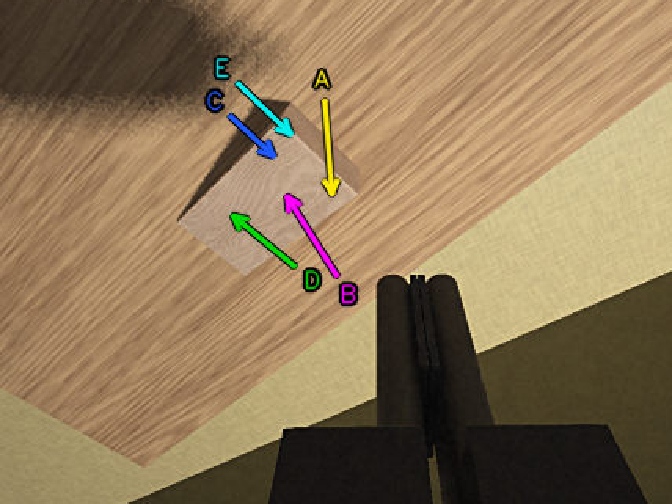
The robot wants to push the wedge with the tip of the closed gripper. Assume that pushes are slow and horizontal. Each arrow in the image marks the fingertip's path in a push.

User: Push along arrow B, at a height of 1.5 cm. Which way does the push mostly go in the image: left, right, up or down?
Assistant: up

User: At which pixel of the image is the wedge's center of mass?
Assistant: (279, 187)

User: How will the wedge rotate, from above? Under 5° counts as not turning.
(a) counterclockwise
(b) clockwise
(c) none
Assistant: c
